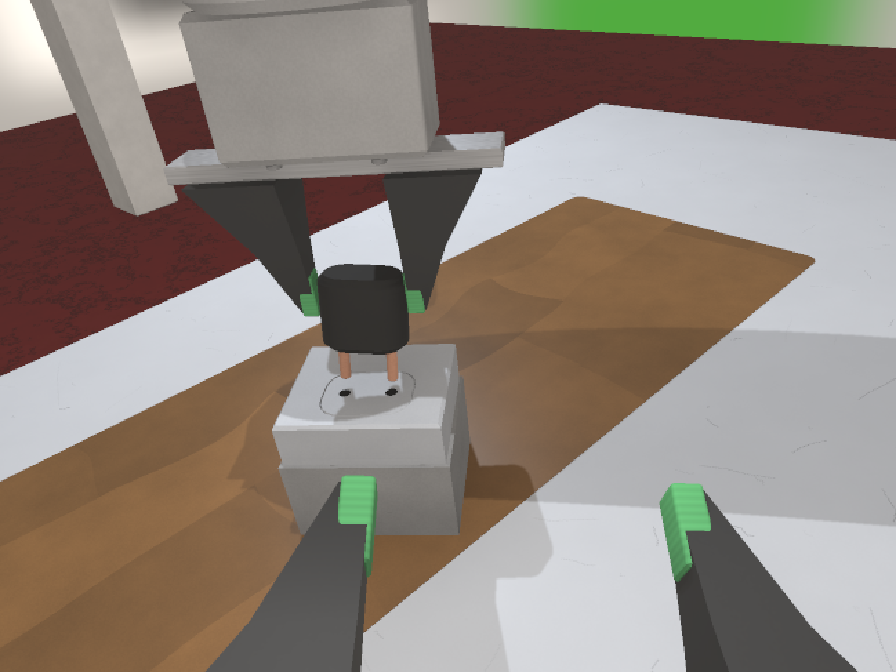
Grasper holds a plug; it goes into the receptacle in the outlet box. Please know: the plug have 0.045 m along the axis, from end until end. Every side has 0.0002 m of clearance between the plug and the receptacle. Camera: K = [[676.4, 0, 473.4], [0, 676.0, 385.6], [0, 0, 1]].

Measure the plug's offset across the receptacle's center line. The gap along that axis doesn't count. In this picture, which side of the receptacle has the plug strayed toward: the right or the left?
It has strayed toward the right.
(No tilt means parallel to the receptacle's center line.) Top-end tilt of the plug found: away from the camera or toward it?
The top end is tilted 5° away from the camera.
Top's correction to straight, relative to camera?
5° toward the camera.
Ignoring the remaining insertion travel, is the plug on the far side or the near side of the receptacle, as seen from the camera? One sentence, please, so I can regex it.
It is on the far side.
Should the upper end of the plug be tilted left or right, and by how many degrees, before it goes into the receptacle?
Left, 7 degrees
